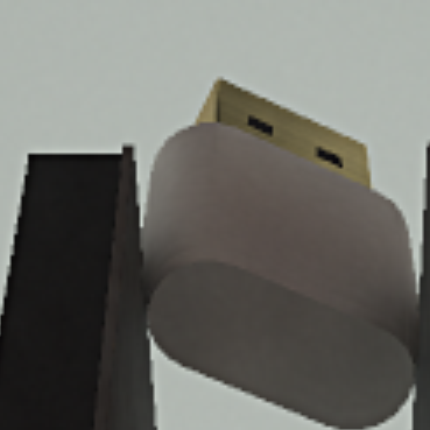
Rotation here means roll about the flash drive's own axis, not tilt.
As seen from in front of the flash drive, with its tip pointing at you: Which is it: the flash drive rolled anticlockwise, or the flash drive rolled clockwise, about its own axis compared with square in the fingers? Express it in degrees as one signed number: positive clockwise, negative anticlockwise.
-27
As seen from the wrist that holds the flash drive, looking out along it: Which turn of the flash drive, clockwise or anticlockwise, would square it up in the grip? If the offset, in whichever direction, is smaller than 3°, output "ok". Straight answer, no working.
Anticlockwise
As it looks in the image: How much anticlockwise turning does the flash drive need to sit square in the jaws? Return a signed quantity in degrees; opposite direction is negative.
27
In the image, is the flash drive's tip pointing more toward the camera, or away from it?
Away
